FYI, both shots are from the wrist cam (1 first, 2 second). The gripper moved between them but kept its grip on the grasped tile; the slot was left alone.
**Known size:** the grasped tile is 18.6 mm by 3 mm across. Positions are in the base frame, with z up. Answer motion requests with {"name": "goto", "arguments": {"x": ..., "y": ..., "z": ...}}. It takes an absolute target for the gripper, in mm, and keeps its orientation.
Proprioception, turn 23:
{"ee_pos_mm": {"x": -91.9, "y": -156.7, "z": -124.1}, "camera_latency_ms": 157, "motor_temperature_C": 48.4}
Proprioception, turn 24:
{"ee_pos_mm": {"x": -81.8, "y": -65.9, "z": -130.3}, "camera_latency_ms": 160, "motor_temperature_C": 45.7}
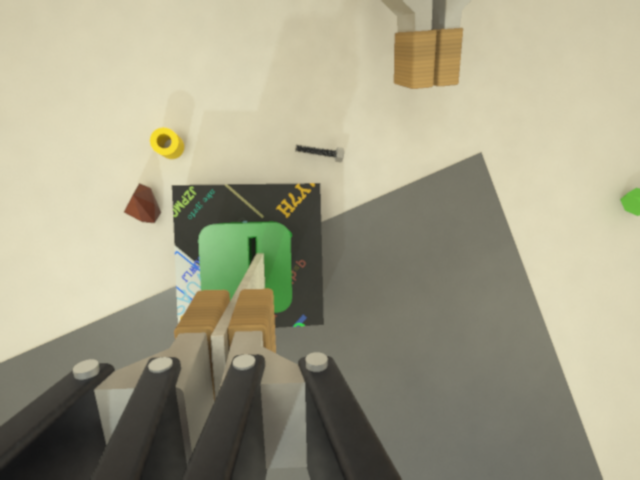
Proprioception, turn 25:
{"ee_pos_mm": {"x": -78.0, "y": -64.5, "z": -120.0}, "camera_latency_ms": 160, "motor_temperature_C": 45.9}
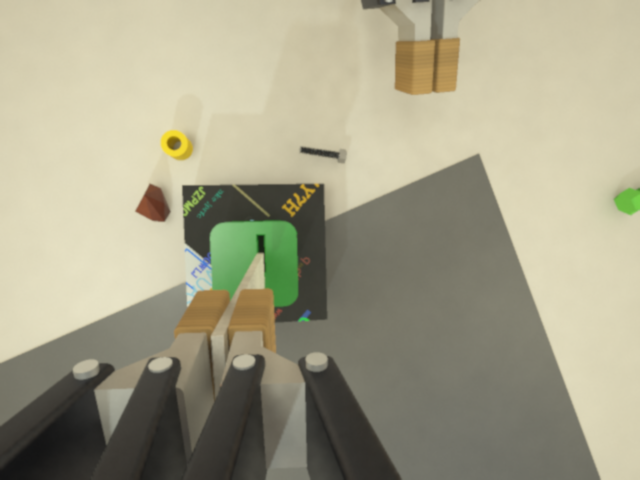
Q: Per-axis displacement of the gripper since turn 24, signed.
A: {"x": 3.8, "y": 1.4, "z": 10.3}

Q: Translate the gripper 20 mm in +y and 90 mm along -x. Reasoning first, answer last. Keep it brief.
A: Now at {"x": -78.0, "y": -64.5, "z": -120.0}
Move by {"x": -90.0, "y": 20.0, "z": 0.0}
x: -78.0 - 90.0 = -168.0
y: -64.5 + 20.0 = -44.5
z: -120.0 + 0.0 = -120.0
So: {"name": "goto", "arguments": {"x": -168.0, "y": -44.5, "z": -120.0}}
